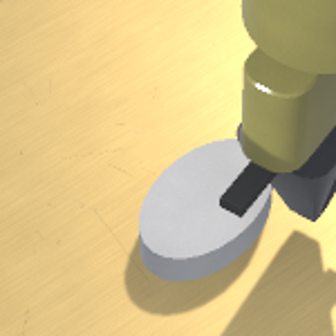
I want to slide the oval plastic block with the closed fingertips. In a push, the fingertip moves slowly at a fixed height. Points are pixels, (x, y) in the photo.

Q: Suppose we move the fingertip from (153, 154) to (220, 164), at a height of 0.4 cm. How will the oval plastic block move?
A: It slides, and turns clockwise by about 30° (seen from above).

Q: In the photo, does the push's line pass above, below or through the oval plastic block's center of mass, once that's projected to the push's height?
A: Above it

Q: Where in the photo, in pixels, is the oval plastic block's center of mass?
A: (206, 208)

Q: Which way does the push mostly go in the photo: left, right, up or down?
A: right
